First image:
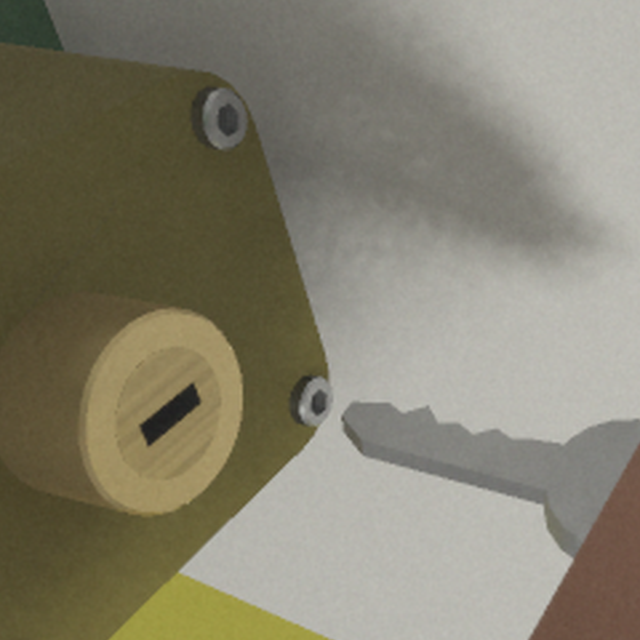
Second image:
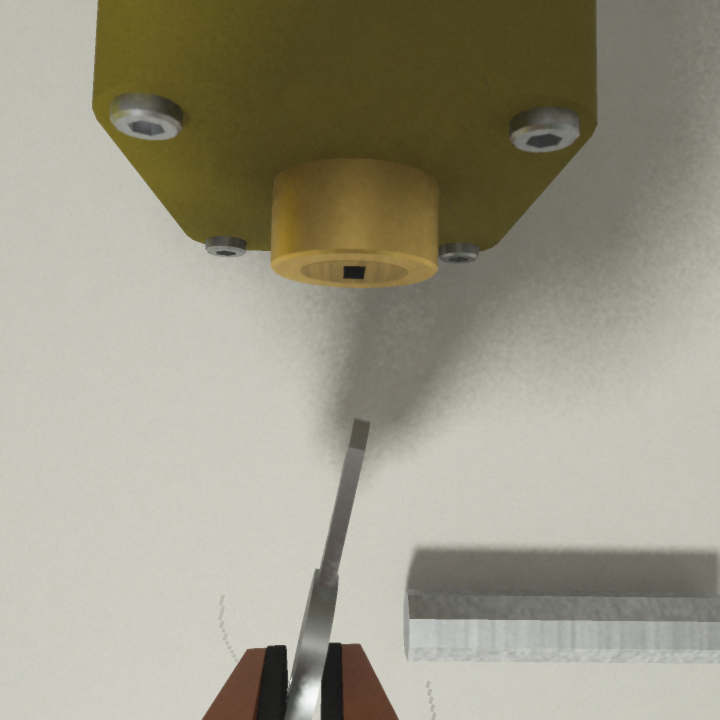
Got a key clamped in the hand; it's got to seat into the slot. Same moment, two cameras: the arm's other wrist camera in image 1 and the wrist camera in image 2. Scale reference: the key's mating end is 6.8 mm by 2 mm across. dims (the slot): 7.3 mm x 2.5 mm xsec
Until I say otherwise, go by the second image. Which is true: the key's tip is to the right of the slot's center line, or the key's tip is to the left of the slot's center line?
right
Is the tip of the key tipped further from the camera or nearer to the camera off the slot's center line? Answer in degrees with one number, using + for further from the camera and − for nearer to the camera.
-7.3
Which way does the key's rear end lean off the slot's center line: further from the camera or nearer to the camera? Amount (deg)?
further, 7.3 degrees
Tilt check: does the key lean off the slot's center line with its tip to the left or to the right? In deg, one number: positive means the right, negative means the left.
11.5
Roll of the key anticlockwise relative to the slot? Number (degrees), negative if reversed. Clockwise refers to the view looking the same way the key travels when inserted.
0.0
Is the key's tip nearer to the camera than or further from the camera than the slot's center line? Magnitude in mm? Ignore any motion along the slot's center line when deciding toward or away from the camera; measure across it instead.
further, 3.2 mm
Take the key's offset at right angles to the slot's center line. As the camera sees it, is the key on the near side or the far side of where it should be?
the far side
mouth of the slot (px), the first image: (170, 413)
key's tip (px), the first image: (347, 416)
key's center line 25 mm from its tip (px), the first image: (609, 487)
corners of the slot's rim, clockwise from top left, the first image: (138, 425), (193, 381), (201, 402), (148, 447)
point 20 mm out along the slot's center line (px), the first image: (355, 454)
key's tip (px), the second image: (362, 420)
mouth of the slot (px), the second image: (354, 272)
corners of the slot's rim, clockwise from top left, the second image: (343, 265), (366, 265), (363, 279), (343, 278)
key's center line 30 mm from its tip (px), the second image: (308, 659)
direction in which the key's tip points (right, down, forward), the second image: [0.22, -0.98, -0.03]
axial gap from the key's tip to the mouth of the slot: 17.4 mm
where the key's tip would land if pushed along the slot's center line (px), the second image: (365, 278)
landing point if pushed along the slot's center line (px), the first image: (189, 382)
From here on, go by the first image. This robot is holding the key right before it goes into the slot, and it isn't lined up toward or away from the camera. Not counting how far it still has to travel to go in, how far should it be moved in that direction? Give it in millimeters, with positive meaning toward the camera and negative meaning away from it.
+1.3 mm
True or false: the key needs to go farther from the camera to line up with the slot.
False
